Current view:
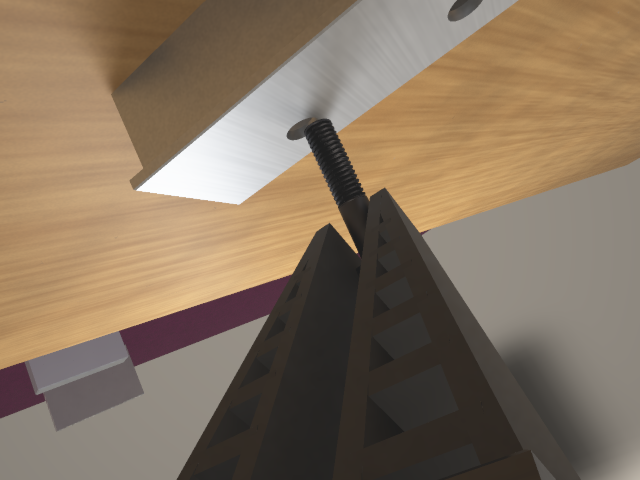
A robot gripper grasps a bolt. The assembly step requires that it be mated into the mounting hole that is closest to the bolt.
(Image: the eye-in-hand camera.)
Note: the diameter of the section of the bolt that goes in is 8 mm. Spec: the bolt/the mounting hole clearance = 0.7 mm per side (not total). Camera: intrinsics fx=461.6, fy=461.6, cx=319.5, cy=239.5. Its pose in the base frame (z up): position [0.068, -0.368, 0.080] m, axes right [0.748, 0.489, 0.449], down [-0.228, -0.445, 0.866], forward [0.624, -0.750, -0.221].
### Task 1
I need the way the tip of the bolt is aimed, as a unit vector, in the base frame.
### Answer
[0.04, 0.05, -1.00]
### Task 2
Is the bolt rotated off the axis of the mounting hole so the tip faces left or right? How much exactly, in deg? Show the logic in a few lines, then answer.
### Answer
Tip at (317, 127)
20 mm back along its center line: (349, 194)
If it were straight, that would be at (353, 192)
The difference has a component of 5.0 px left
At about 4.05 px/mm, that's 5.0 / 4.05 = 1.2 mm
Its back end leans asin(1.2 / 20) = 3° that way, so its tip points right
=> right, 3 deg
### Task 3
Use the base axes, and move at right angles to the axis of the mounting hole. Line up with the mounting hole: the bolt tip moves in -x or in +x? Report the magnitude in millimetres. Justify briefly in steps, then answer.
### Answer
Move right ≈ -3.5 mm, along [0.70, 0.71, 0.00]
Move away from the camera ≈ -0.4 mm, along [0.71, -0.70, 0.00]
x: -3.5 × 0.7 + -0.4 × 0.71 = -2.7 mm
=> -x, 2.7 mm
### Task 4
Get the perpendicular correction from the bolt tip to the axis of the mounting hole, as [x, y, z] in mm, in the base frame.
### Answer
[-2.7, -2.2, 0.0]
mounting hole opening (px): (302, 129)
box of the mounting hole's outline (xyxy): [286, 117, 319, 140]
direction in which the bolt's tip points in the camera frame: [-0.40, -0.89, 0.21]
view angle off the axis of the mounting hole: 64 deg
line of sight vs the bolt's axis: 65 deg
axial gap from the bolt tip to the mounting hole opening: 1.3 mm
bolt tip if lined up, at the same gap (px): (305, 133)
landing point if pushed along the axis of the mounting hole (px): (315, 122)
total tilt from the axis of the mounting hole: 4 deg
